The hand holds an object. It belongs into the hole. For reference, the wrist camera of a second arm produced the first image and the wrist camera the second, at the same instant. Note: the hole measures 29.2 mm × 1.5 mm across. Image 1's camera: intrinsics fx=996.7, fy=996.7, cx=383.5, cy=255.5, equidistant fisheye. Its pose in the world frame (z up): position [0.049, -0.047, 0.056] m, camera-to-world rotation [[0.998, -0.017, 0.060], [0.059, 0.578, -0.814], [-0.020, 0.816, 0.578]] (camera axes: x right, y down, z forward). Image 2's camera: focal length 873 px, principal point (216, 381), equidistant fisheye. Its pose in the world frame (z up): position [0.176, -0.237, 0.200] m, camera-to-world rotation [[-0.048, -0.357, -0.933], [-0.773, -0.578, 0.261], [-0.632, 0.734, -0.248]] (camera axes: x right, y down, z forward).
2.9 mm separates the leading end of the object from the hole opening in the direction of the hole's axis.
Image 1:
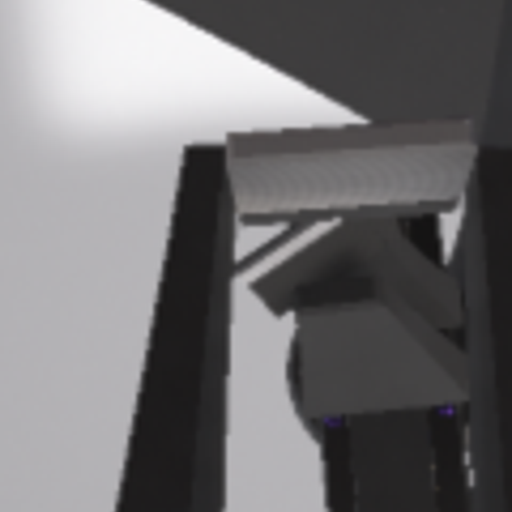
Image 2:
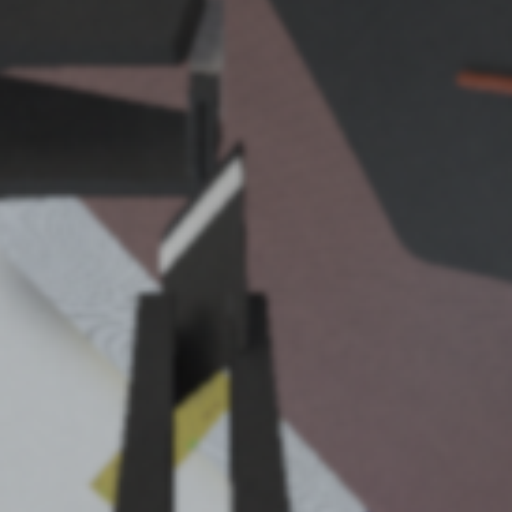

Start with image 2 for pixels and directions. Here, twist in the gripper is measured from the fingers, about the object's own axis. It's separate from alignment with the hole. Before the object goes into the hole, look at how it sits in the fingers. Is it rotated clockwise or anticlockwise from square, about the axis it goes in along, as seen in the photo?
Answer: It's rotated clockwise from square.

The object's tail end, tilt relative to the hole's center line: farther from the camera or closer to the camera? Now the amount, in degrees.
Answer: 8 degrees closer

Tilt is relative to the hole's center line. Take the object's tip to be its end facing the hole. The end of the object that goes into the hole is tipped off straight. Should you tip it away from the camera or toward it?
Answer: toward

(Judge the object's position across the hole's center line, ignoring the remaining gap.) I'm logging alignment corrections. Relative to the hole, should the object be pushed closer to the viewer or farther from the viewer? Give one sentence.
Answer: It should be pushed closer to the viewer.

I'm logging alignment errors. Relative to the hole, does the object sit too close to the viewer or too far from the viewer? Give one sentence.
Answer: It sits too far from the viewer.

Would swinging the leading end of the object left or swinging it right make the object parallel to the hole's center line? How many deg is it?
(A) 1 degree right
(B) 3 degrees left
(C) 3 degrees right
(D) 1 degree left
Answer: C

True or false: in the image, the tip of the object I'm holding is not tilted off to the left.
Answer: False

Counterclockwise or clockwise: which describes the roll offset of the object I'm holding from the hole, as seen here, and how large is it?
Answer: Clockwise, 29°.

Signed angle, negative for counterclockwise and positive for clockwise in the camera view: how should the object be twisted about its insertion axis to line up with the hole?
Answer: -29°
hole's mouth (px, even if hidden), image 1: (348, 205)
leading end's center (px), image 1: (307, 217)
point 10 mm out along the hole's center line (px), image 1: (347, 227)
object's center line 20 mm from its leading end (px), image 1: (324, 250)
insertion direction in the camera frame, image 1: [0.05, -0.31, -0.95]
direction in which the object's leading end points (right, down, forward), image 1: [-0.08, -0.25, -0.97]
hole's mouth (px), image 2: (203, 155)
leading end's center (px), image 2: (200, 188)
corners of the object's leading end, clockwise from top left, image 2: (238, 140), (242, 141), (166, 231), (162, 230)
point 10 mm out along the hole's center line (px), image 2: (199, 203)
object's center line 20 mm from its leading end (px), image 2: (199, 280)
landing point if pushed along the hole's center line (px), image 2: (201, 175)
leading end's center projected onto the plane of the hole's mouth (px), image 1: (307, 210)

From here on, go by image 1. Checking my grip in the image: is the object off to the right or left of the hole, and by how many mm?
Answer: Left, 6 mm

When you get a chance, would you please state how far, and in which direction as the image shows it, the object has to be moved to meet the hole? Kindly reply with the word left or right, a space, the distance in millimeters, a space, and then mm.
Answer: right 6 mm
